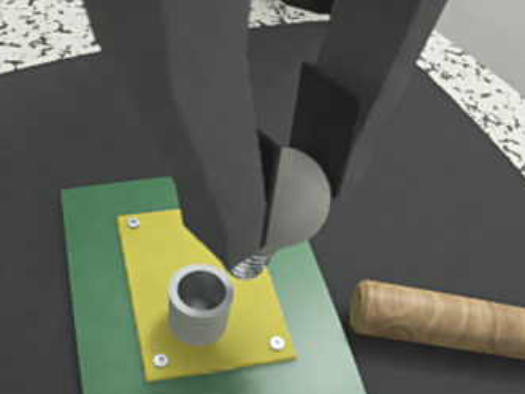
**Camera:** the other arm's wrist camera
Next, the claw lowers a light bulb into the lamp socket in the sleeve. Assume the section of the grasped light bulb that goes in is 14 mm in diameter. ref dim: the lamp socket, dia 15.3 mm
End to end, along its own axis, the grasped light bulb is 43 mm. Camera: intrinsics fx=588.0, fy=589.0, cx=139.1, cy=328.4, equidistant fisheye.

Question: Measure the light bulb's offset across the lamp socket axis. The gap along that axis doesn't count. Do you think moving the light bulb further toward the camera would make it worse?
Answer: No
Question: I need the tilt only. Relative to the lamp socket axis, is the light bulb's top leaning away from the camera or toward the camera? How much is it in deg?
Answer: 1° toward
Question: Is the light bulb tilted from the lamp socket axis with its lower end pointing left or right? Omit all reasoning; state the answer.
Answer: Left
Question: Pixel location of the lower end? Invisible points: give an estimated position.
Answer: (241, 261)
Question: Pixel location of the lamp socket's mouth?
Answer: (201, 289)
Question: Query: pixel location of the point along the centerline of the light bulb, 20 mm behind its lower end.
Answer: (266, 220)
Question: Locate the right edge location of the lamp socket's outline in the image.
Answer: (226, 294)
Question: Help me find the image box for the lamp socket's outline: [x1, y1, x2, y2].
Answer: [176, 270, 226, 310]
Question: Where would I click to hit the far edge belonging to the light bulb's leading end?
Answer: (243, 244)
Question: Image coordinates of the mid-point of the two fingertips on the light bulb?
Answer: (276, 200)
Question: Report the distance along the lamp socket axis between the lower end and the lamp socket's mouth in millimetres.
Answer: 11.7 mm
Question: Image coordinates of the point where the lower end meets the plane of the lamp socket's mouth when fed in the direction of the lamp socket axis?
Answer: (236, 285)
